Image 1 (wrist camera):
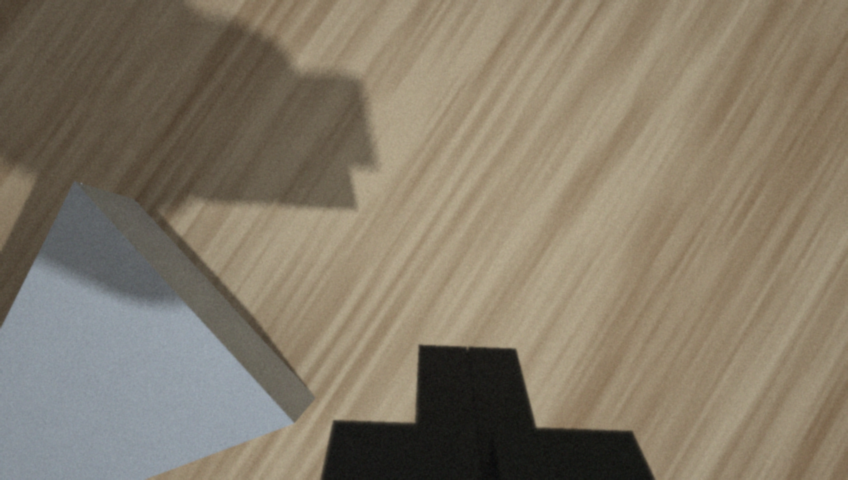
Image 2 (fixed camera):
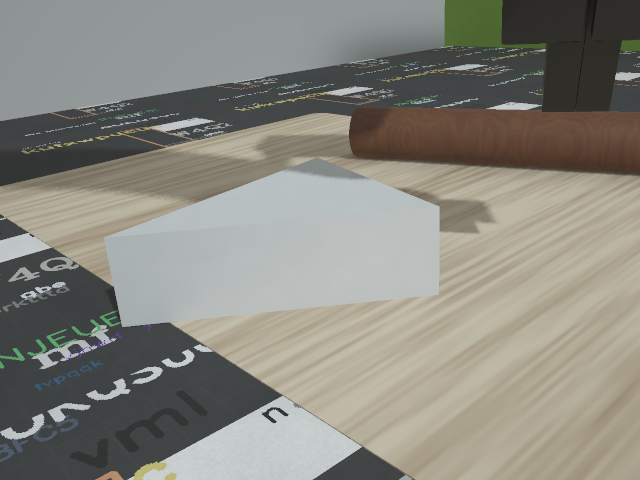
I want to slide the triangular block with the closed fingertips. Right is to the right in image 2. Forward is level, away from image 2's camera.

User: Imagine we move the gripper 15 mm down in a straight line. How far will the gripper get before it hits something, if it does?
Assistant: All the way
